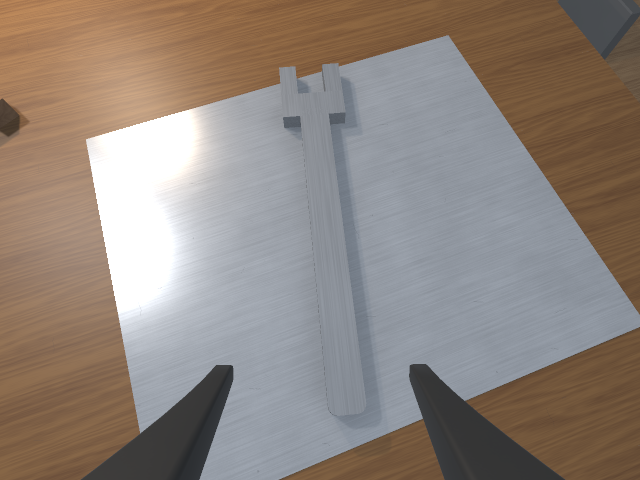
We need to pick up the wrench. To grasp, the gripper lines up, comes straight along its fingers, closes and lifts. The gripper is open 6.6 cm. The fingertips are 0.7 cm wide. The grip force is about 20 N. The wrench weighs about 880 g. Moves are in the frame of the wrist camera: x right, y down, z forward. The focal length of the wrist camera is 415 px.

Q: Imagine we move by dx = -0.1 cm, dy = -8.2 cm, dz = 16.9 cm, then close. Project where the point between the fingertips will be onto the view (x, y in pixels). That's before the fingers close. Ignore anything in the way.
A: [318, 198]

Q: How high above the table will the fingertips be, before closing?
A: 0.8 cm

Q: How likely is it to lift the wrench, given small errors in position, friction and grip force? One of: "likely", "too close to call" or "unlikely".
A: likely

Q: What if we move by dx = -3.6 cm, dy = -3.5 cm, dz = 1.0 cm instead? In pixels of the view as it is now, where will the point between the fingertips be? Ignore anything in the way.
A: [231, 276]

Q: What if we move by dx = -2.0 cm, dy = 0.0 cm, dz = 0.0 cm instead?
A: [268, 371]
